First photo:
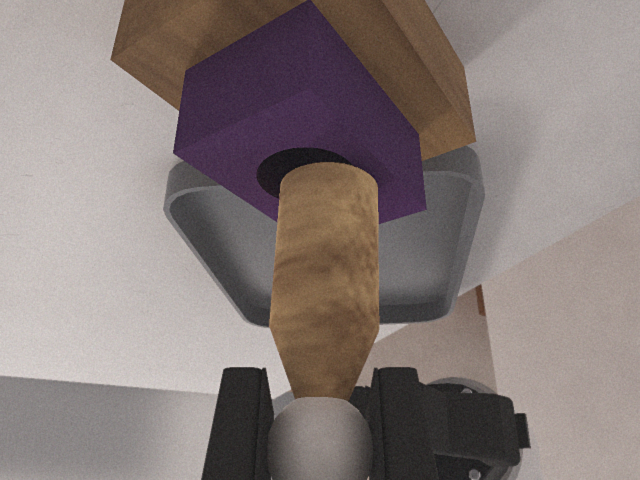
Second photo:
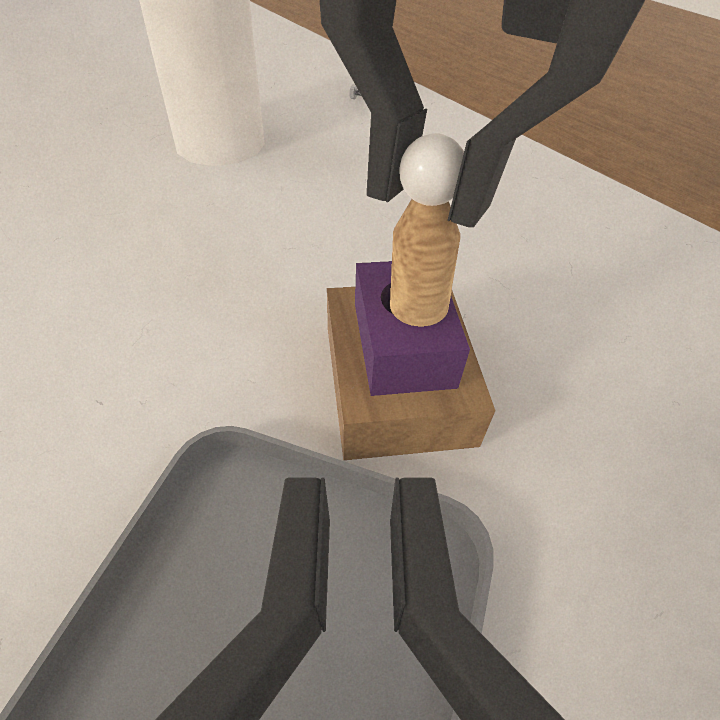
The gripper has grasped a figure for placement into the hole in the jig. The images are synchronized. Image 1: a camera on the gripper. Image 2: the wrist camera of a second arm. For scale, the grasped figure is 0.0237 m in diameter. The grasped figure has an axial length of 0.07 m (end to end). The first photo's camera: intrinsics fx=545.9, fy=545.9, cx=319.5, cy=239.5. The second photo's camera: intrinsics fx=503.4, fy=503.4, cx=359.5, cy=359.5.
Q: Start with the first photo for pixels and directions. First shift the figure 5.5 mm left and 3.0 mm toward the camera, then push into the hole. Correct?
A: No. Tilt the figure's tail end 2° right, pivoting on its leading end. Then make that move, and slide it straight in.
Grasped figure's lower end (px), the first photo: (329, 187)
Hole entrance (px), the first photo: (306, 177)
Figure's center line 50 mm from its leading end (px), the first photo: (321, 398)
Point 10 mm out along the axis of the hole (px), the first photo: (306, 213)
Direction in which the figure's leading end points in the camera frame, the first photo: [0.04, -0.90, 0.43]
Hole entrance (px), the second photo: (409, 298)
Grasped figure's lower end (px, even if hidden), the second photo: (419, 305)
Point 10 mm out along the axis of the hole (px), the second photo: (412, 280)
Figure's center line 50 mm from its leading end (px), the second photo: (430, 197)
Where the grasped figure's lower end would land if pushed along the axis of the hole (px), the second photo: (418, 307)
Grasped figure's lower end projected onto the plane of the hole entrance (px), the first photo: (329, 184)

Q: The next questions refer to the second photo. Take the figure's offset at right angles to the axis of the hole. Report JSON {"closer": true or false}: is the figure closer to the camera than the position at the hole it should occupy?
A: {"closer": true}

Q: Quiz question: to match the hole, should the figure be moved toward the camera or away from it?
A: Away from it

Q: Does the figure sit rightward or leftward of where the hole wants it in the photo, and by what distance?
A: Rightward, 4.4 mm

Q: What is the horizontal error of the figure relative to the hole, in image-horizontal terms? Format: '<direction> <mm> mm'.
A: right 4.4 mm
